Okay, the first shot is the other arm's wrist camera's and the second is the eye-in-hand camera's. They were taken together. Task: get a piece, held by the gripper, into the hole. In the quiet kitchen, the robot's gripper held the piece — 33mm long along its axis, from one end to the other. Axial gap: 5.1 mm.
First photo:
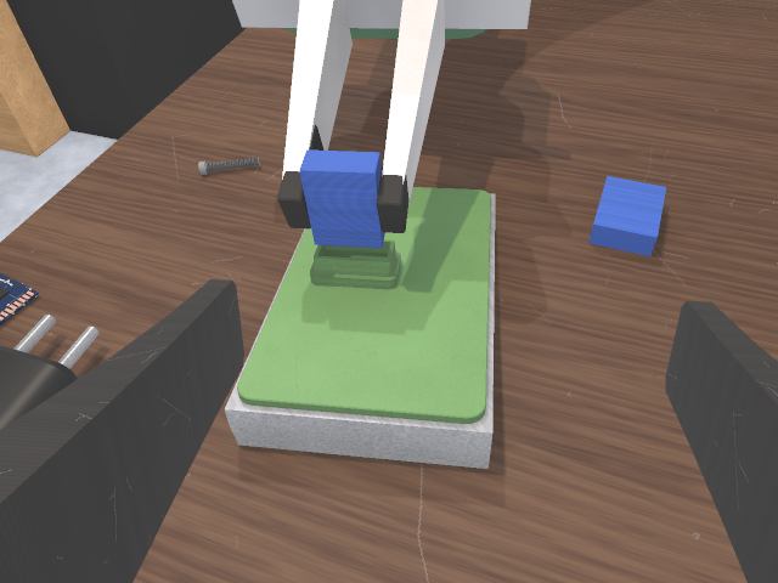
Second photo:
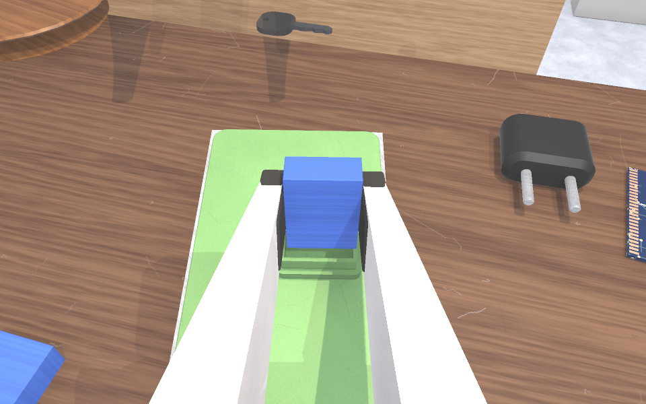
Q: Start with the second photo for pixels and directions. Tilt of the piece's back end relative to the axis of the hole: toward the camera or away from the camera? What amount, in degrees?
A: away, 10 degrees

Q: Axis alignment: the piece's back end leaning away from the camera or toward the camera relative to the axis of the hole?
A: away

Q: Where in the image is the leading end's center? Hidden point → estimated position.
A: [322, 236]

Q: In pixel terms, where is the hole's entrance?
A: [319, 243]

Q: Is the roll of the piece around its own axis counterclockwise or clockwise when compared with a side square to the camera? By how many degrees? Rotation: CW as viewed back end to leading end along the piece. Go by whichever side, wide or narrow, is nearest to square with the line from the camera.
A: 0 degrees

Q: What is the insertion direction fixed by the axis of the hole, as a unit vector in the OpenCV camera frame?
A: [-0.01, 0.55, 0.84]

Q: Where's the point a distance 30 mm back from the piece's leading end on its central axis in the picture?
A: [322, 174]

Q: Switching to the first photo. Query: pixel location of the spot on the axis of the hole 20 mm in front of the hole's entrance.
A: [350, 199]

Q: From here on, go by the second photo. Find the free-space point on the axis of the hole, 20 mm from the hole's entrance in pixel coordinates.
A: [319, 214]

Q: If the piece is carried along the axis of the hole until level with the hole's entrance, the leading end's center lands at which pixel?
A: [321, 243]

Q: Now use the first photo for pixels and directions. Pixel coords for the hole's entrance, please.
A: [354, 248]

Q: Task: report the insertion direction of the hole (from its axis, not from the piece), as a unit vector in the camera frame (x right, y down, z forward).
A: [0.03, 0.78, 0.63]

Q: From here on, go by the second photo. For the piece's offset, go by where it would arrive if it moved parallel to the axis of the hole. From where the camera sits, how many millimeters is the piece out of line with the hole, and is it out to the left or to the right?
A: 1.0 mm, to the right

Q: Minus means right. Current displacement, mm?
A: -1.0 mm

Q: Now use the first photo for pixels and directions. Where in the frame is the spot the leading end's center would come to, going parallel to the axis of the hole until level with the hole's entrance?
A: [351, 248]

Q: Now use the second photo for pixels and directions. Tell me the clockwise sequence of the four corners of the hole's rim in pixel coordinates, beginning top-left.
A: [285, 229], [352, 230], [353, 258], [284, 257]

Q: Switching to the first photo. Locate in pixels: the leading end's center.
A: [350, 236]

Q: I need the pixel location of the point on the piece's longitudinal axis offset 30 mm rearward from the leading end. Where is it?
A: [340, 167]
